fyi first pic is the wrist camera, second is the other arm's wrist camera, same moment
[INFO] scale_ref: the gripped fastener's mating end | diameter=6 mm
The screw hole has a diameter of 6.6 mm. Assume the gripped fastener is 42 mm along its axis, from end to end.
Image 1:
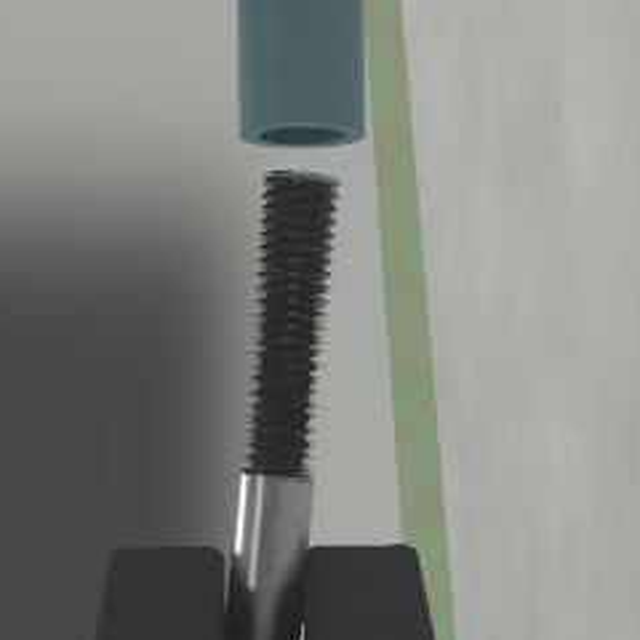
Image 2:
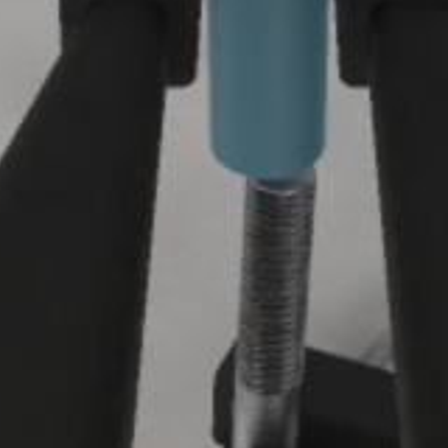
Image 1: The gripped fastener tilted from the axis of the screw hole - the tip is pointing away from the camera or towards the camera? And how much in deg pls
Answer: Towards, 3 degrees
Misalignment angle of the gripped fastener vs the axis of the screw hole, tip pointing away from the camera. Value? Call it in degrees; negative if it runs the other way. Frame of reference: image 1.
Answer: -3
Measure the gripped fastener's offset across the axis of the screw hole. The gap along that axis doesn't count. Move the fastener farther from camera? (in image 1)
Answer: Yes
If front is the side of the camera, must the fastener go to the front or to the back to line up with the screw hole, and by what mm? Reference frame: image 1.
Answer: To the back, 1.2 mm.
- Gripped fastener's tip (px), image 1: [302, 177]
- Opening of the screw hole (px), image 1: [302, 136]
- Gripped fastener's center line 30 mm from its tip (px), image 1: [267, 580]
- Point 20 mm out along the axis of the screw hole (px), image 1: [304, 407]
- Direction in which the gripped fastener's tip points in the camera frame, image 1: [0.09, -0.99, -0.12]
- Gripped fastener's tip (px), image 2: [281, 169]
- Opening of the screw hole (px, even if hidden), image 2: [267, 139]
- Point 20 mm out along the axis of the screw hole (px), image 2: [267, 313]
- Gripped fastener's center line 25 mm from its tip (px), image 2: [267, 398]
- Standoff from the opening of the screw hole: 3.2 mm
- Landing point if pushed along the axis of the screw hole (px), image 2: [282, 140]
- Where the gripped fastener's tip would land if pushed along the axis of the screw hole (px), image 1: [301, 133]
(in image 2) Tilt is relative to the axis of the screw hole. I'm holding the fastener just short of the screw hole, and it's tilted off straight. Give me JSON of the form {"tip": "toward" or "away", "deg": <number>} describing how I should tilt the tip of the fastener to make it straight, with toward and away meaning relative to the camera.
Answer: {"tip": "toward", "deg": 6}
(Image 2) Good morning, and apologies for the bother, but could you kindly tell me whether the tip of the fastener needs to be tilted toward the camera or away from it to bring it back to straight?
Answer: Toward
